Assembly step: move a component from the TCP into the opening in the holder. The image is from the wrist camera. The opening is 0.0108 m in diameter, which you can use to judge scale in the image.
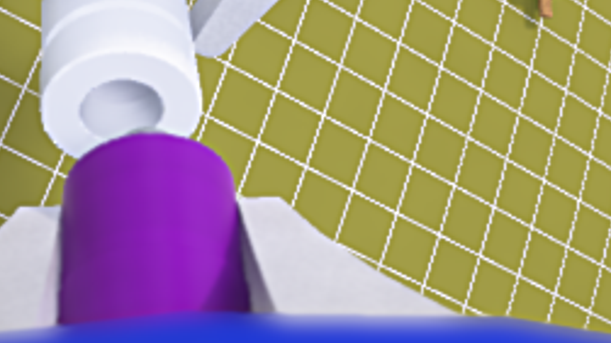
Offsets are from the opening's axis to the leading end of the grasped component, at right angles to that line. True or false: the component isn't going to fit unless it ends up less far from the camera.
False
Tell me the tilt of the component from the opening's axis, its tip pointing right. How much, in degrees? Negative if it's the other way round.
+2
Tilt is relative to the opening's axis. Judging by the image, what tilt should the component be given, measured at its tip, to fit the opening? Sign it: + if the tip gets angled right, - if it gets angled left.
-2°
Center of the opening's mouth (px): (121, 112)
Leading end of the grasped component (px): (146, 150)
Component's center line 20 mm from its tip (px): (152, 278)
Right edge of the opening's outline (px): (163, 108)
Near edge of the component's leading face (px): (145, 126)
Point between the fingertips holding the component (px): (150, 227)
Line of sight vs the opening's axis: 42 degrees
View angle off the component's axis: 44 degrees
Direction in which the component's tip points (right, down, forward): [-0.01, -0.63, 0.78]
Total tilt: 2 degrees
